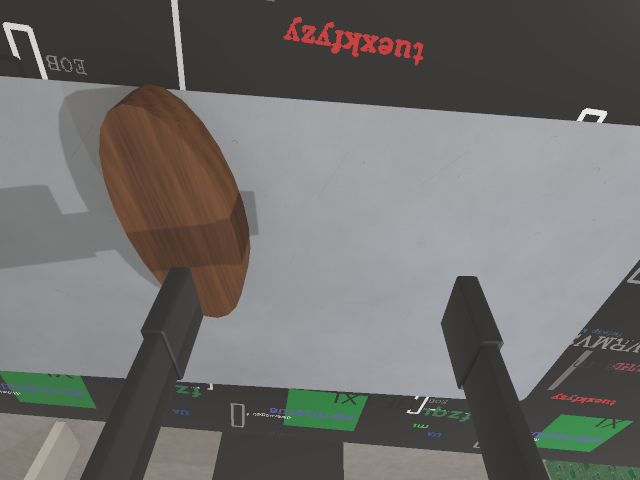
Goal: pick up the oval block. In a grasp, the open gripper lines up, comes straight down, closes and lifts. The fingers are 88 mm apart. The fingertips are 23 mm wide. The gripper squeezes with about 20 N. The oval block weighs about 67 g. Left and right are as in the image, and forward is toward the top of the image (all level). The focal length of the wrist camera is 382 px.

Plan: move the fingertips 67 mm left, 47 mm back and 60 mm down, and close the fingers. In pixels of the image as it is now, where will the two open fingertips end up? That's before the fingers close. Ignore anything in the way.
[125, 267] and [283, 271]

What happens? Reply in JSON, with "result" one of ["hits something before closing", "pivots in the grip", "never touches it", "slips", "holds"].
{"result": "holds"}
